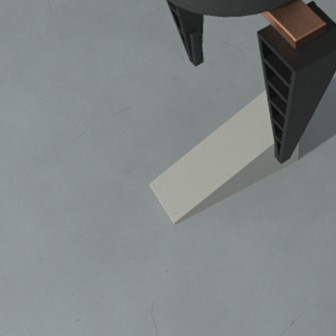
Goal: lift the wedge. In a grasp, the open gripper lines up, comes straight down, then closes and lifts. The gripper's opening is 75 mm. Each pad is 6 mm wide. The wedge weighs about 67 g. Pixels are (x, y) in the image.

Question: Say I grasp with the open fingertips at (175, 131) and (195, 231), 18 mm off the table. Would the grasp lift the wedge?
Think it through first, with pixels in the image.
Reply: Way in: clear.
Between the pads: nothing. They close 3 mm short of it.
Answer: No.
